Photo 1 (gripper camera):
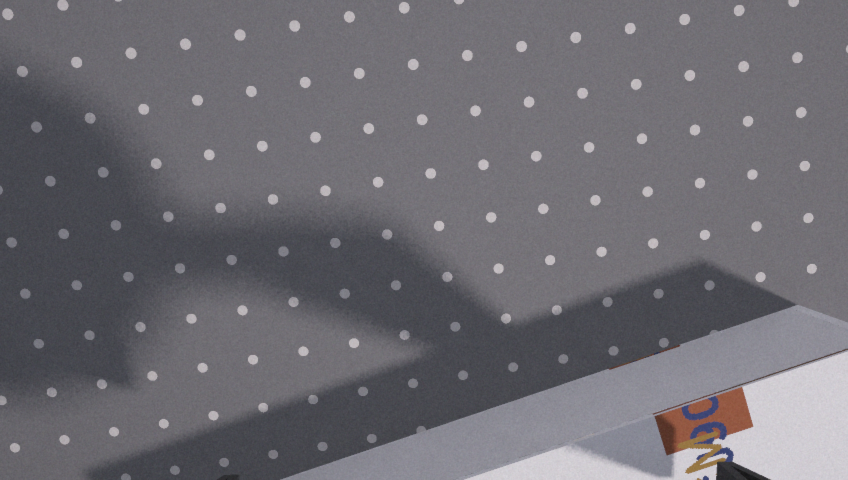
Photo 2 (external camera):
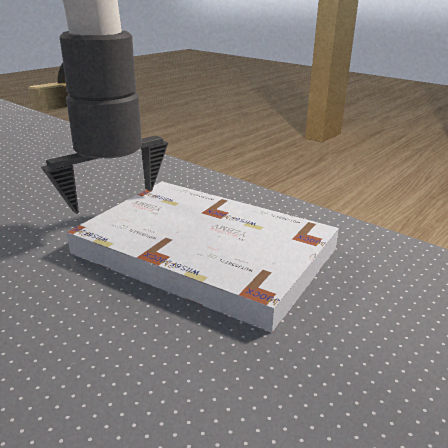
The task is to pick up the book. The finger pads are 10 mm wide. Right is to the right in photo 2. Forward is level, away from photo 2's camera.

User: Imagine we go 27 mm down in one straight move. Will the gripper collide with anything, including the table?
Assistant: Yes.
